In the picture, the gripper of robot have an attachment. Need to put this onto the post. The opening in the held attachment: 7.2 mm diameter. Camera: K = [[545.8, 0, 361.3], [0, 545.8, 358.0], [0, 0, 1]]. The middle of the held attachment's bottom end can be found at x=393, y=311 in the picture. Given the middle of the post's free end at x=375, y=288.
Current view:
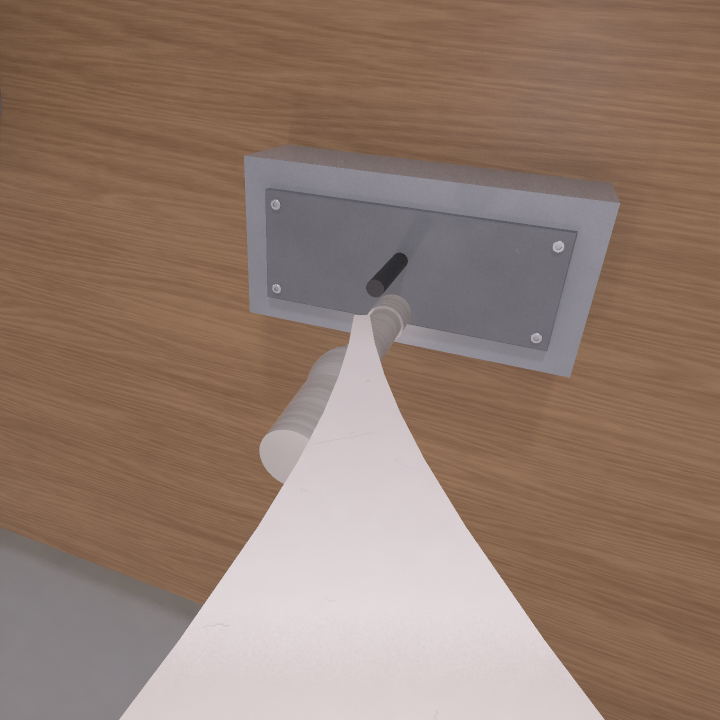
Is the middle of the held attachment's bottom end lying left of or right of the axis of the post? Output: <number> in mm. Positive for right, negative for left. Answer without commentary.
11.0
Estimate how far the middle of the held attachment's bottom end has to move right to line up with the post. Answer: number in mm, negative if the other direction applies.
-11.0
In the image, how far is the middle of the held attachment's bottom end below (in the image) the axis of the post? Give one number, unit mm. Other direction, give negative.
1.4
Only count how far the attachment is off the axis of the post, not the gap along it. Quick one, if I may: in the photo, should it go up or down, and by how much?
Up, 1.4 mm
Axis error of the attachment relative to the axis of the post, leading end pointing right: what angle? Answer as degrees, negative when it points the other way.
-1
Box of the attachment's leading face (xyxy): [375, 294, 411, 328]
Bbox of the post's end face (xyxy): [366, 279, 384, 297]
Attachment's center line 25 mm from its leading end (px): x=371, y=342
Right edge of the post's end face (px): x=384, y=289
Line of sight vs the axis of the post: 26°
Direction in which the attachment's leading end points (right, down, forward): [0.30, -0.44, 0.85]
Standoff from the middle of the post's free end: 15.4 mm
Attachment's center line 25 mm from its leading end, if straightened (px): x=370, y=342
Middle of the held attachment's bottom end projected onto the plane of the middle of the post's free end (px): x=404, y=295
